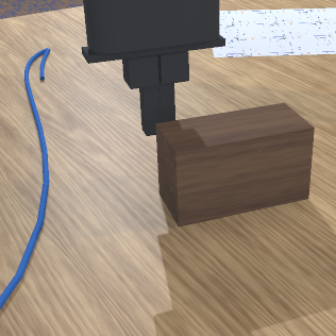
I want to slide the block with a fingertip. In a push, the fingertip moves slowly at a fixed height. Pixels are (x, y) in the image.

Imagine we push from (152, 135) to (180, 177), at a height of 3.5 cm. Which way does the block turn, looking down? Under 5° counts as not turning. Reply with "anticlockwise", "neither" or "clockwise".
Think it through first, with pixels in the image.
In the image, it goes mostly down.
The center of mass is at (233, 162). Projected to the push's height, it's at (234, 157).
The push's line passes left of the center of mass.
Pushing down, left of the center of mass, turns it counterclockwise.
Answer: anticlockwise
